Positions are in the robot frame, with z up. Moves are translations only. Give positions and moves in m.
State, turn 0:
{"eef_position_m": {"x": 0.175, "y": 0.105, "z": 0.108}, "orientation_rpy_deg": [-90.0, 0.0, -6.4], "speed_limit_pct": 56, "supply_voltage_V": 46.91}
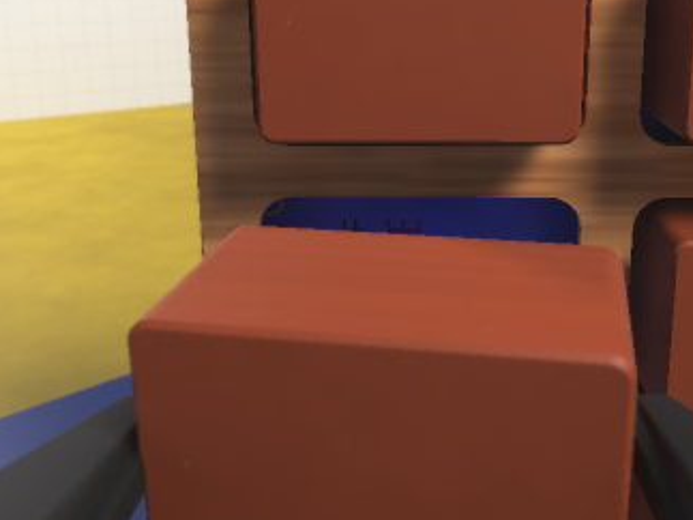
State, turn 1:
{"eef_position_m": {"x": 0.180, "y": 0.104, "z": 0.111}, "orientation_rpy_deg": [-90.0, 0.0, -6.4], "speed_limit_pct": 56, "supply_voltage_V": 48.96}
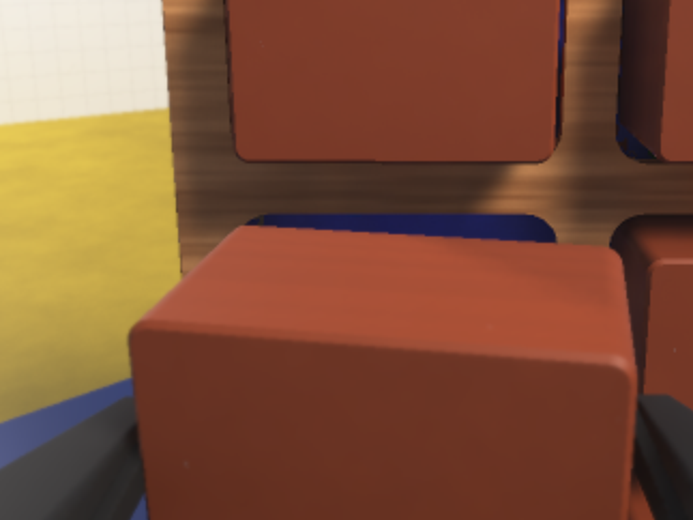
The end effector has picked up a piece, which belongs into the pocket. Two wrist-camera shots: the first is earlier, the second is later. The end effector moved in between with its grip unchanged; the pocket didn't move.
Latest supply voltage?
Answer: 48.96 V

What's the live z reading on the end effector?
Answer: 0.111 m
